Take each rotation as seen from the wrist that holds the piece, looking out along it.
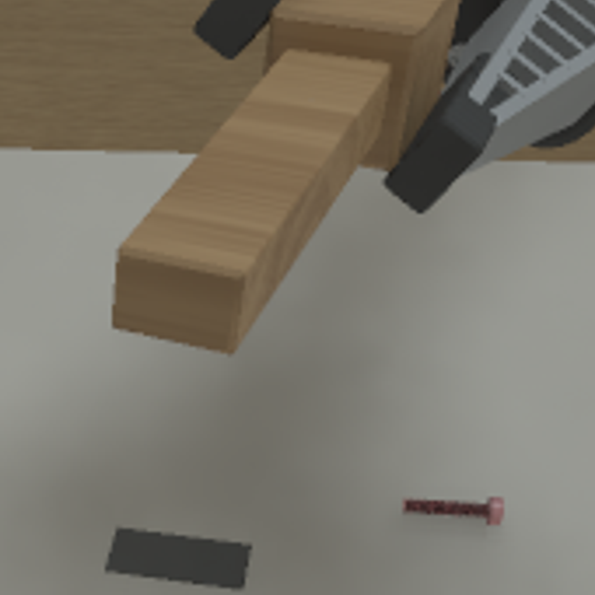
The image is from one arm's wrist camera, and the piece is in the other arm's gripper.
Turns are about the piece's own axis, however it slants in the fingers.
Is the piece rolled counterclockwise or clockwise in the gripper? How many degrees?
clockwise, 30.4°
